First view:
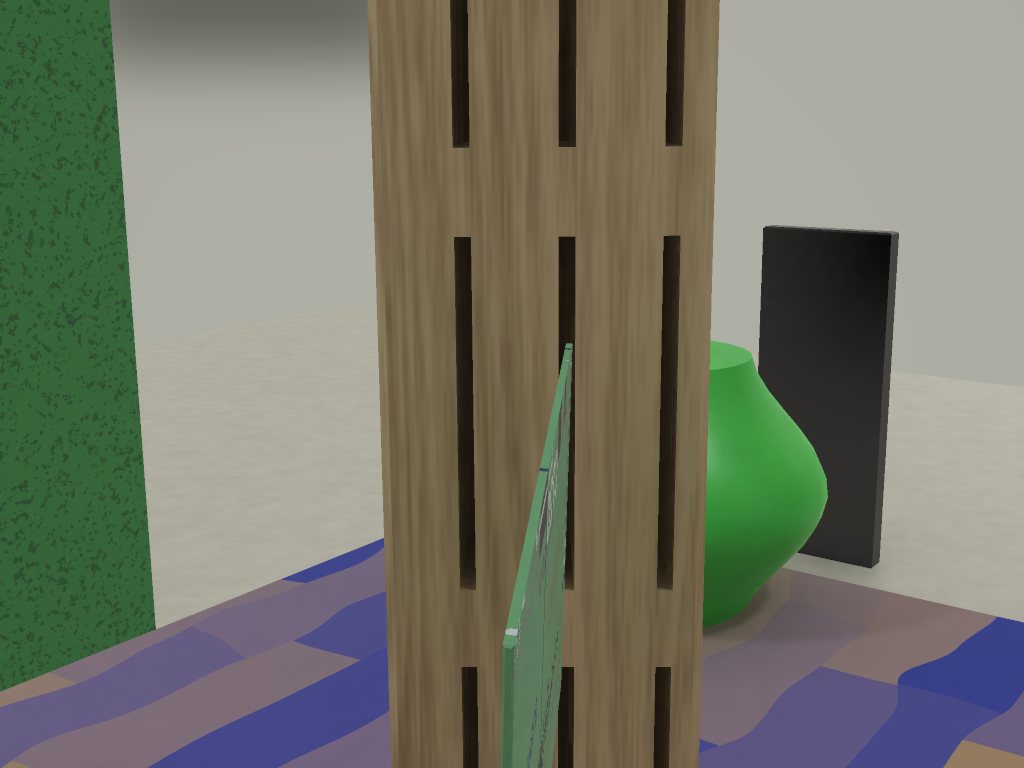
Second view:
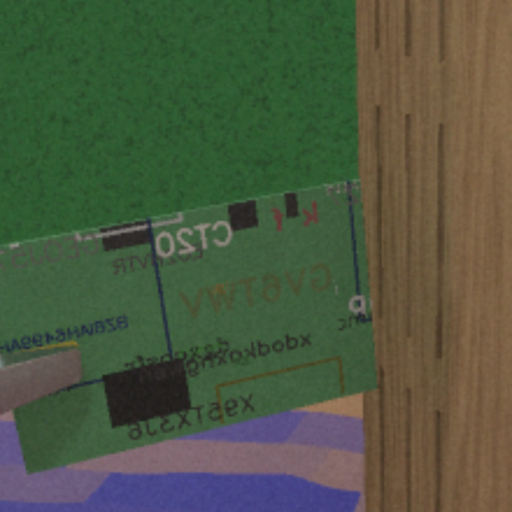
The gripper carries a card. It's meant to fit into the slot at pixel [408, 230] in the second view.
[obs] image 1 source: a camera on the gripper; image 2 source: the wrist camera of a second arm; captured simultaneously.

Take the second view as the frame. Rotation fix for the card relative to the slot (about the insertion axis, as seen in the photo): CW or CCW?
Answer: CCW
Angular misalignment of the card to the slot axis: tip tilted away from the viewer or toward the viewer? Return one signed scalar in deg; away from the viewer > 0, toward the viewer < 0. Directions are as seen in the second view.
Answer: -5.8
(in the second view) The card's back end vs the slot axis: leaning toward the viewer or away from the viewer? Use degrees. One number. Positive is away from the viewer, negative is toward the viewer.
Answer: 5.8
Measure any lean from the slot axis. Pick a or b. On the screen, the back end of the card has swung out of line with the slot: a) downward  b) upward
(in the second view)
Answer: a
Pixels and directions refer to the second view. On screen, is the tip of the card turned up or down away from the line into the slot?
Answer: up
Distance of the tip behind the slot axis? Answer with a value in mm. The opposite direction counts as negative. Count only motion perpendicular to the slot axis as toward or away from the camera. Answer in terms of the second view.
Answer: 4.7
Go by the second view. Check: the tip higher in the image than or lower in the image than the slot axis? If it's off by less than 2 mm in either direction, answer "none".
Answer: lower
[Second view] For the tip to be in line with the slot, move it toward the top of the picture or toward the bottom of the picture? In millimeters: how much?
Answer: up, 11.9 mm
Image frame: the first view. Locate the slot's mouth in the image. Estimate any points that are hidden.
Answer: [566, 419]
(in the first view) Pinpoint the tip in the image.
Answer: [563, 520]
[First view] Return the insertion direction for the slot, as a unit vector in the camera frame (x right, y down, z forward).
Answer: [0.02, -0.22, 0.98]
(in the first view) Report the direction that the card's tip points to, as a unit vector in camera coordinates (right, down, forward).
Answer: [0.10, -0.29, 0.95]
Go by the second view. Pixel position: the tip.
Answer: [369, 287]
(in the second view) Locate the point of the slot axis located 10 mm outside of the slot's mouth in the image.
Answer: [370, 236]
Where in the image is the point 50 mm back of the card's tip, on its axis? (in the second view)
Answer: [164, 332]
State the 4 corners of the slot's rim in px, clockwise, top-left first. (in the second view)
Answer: [405, 113], [410, 114], [410, 341], [406, 338]
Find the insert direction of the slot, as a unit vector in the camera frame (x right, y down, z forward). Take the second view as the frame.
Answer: [0.92, -0.15, 0.37]
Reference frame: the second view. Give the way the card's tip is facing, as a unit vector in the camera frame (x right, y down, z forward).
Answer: [0.94, -0.21, 0.27]
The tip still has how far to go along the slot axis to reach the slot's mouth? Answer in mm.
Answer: 10.2 mm
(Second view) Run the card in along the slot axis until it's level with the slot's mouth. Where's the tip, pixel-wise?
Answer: [407, 281]
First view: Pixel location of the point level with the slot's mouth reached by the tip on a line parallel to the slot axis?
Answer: [562, 499]
